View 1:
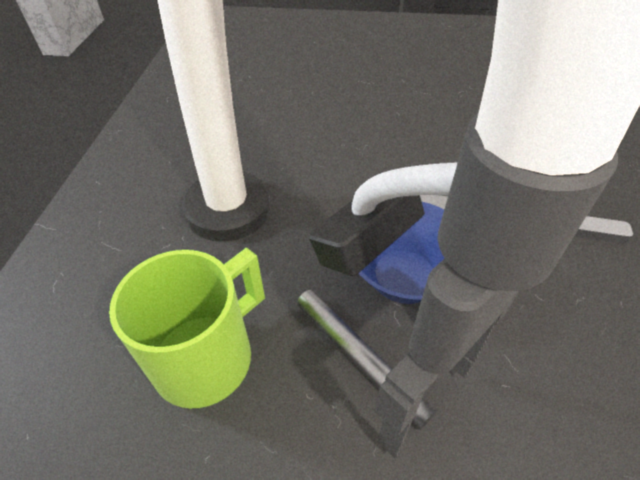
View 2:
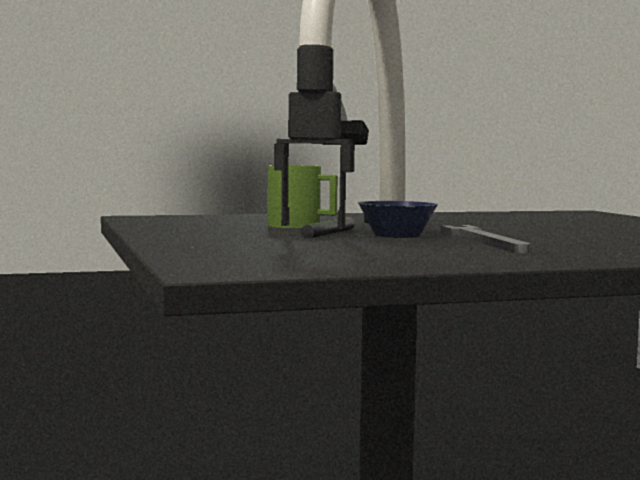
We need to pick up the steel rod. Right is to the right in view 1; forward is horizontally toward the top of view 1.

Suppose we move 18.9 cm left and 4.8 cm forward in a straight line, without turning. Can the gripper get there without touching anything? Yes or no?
No
